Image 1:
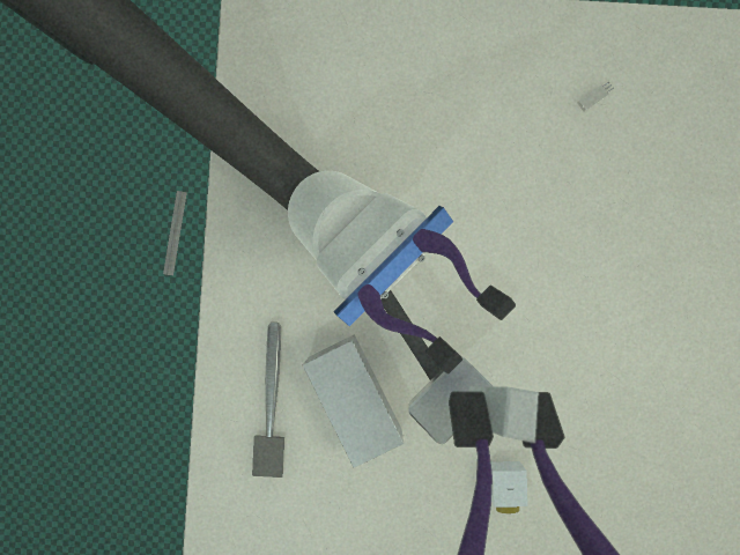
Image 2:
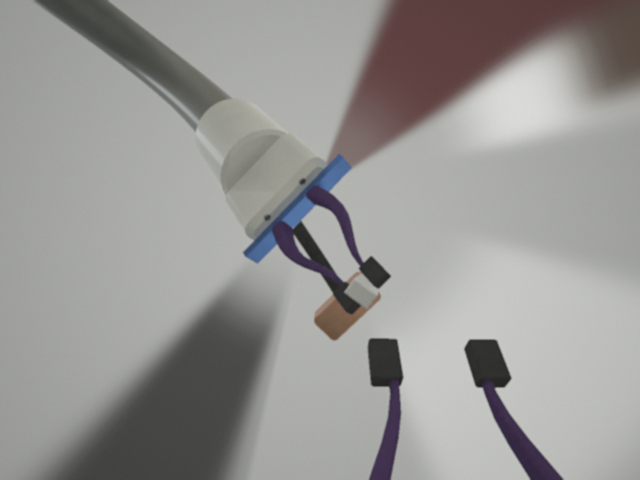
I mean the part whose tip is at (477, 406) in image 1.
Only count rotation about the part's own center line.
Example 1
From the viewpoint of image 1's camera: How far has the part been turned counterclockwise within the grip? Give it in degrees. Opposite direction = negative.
-10
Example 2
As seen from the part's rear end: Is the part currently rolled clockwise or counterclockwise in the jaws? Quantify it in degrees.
clockwise, 10°
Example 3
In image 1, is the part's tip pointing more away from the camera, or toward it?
away
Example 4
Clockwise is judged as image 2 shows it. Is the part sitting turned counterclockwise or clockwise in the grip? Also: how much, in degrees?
counterclockwise, 10°
